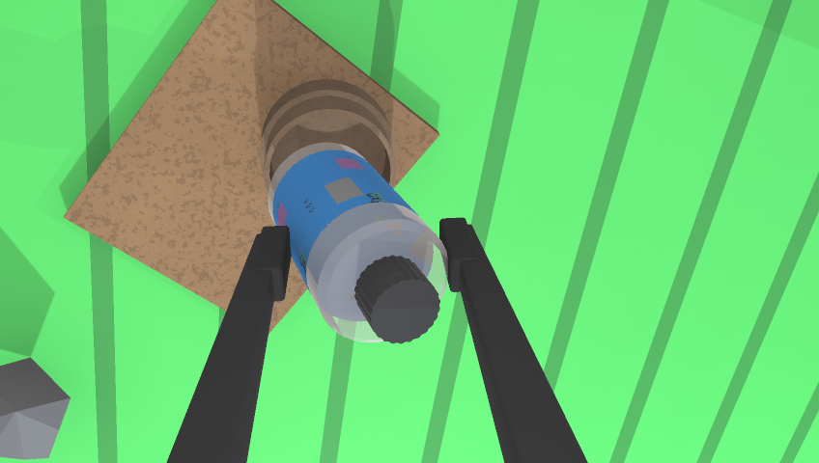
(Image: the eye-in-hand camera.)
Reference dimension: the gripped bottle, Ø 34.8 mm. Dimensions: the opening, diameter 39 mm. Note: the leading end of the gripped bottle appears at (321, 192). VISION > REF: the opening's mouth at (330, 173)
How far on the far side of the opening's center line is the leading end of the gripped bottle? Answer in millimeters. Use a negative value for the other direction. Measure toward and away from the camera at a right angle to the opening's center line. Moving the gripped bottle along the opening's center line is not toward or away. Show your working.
Leading end at (321, 192), opening at (330, 173)
Gap along the axis ≈ 6.2 mm
Pushed straight in, it lands at (320, 185)
Its miss has a component of 11.0 px to the far side
Scale that way ≈ 2.87 px/mm
Offset = 11.0 / 2.87 = 3.8 mm
Answer: 3.8
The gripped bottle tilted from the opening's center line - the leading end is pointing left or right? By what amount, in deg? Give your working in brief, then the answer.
Leading end at (321, 192)
50 mm back along its center line: (372, 265)
If it were straight, that would be at (327, 268)
The difference has a component of 45.9 px right
At about 3.91 px/mm, that's 45.9 / 3.91 = 11.7 mm
Its back end leans asin(11.7 / 50) = 14° that way, so its leading end points left
Answer: 14° left
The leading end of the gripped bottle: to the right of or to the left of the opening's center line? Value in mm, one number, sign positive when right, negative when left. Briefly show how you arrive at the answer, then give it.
Leading end at (321, 192), opening at (330, 173)
Gap along the axis ≈ 6.2 mm
Pushed straight in, it lands at (320, 185)
Its miss has a component of 11.4 px left
Scale that way ≈ 3.1 px/mm
Offset = 11.4 / 3.1 = 3.7 mm
Answer: -3.7
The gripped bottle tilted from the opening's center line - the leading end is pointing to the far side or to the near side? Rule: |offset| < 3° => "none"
none
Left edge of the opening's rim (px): (270, 178)
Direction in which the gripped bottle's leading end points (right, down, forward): [-0.37, -0.42, 0.83]
